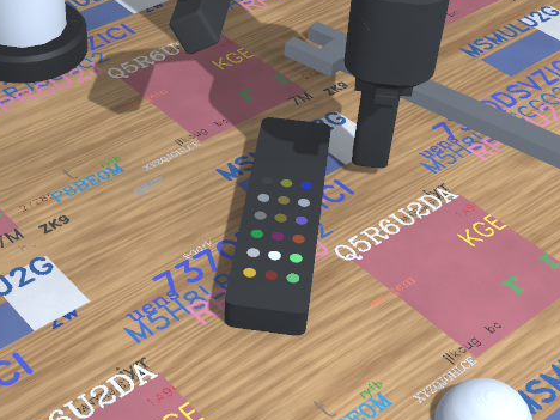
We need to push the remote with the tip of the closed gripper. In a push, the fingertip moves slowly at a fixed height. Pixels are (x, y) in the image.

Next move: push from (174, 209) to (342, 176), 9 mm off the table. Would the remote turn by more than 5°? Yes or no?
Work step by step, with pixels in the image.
In the image, it goes mostly right.
The center of mass is at (281, 216).
The push's line passes above the center of mass.
Pushing right, above the center of mass, turns it clockwise.
Answer: Yes
